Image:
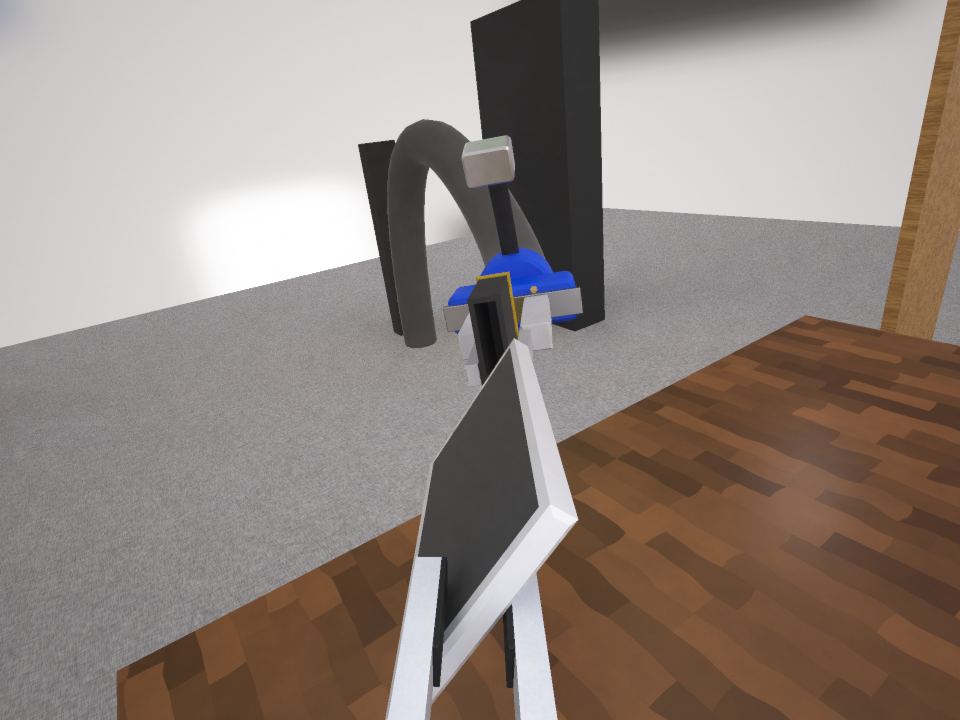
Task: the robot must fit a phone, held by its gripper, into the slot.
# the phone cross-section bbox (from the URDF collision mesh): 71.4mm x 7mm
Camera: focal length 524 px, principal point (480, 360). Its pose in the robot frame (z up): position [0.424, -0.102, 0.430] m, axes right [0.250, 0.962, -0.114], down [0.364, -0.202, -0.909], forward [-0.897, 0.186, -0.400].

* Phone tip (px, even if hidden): (477, 406)
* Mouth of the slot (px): (497, 377)
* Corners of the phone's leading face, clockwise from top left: (514, 341), (522, 346), (442, 466), (435, 462)
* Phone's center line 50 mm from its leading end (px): (476, 462)
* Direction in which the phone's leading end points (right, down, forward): [0.00, -0.32, 0.95]
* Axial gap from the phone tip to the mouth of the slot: 0.0214 m
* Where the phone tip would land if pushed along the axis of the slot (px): (482, 387)
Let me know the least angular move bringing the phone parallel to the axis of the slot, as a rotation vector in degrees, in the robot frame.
[1, 0, -6]
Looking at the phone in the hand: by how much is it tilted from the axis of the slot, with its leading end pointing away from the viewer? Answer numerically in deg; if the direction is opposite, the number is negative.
3
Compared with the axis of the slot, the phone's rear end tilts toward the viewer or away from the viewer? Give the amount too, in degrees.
Toward, 3°
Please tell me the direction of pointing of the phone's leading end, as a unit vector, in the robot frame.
[-0.97, 0.24, -0.09]
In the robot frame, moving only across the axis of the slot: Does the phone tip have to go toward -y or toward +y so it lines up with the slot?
+y
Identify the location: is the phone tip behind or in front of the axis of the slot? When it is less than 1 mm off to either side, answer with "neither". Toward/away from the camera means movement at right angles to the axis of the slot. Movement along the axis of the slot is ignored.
Behind
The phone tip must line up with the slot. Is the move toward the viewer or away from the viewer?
Toward
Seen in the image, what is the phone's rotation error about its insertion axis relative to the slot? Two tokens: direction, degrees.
clockwise 42
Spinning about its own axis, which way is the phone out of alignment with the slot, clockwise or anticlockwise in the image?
It's out clockwise.
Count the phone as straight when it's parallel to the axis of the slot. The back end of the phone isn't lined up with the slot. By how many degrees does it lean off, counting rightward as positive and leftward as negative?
+6°
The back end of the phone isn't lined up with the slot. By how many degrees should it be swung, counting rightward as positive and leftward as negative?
-6°
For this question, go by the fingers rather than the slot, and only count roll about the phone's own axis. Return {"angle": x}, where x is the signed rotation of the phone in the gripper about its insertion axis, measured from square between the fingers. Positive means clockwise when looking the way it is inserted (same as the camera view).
{"angle": 31}
